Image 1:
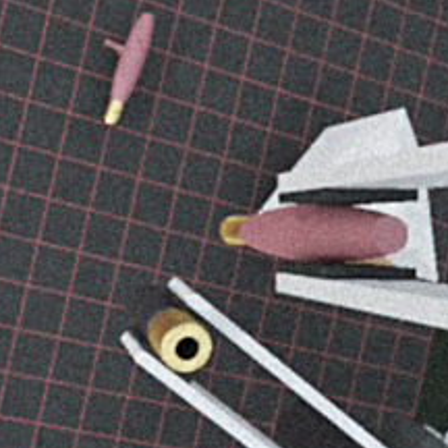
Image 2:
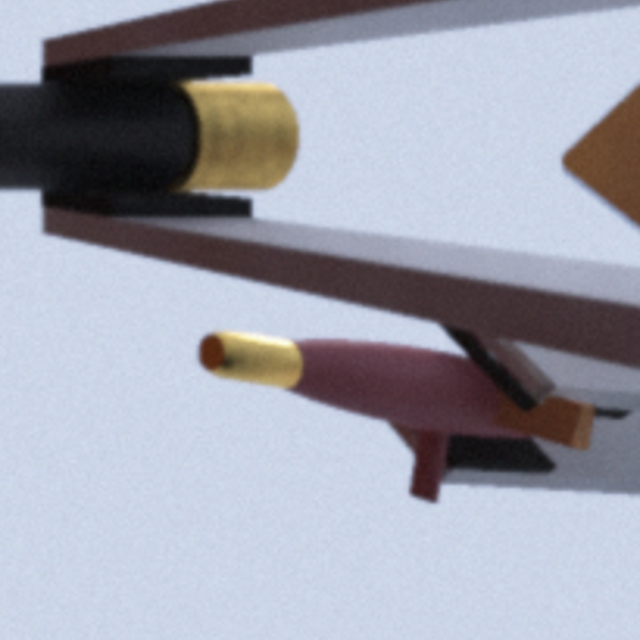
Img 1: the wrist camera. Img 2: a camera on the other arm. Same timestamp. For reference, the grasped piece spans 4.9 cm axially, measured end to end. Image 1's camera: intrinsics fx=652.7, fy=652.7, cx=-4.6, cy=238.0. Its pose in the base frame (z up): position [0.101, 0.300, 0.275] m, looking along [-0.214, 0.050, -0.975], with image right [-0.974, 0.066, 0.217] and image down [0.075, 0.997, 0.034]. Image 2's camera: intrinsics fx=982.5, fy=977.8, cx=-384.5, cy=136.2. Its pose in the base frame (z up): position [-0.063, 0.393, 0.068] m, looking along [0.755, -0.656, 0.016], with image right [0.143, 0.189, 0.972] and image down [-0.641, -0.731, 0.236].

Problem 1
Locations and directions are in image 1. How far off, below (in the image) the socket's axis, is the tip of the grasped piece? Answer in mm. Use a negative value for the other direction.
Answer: -28.1

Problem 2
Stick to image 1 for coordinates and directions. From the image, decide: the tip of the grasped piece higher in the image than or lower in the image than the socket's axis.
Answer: Higher

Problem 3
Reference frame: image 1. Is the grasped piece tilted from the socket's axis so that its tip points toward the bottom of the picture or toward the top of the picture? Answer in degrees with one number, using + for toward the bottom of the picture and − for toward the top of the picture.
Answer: 12

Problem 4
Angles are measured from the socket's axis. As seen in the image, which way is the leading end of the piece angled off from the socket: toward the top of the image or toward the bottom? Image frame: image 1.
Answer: bottom

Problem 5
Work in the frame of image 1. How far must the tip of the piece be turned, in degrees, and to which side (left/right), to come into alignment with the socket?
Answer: 2 degrees, right

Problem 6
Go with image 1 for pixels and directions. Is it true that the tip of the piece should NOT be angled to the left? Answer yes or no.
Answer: yes

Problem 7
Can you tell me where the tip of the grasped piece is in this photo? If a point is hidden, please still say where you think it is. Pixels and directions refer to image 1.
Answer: [230, 230]

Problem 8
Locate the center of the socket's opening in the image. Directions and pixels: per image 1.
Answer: [187, 348]

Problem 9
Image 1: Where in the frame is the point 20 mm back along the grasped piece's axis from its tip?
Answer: [280, 231]

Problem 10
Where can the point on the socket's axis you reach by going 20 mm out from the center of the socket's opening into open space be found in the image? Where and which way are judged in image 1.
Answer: [223, 387]

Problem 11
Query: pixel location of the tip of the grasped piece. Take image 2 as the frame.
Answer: [210, 352]

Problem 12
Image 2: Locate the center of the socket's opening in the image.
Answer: [264, 136]

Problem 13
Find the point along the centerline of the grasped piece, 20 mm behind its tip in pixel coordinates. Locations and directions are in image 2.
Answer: [358, 377]

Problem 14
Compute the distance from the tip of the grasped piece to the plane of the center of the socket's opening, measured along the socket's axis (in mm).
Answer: 1.6

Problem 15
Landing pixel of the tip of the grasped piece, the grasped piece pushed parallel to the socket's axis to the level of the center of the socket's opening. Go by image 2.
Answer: [198, 352]

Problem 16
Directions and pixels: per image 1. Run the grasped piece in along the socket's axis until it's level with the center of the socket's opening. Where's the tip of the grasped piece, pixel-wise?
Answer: [227, 228]
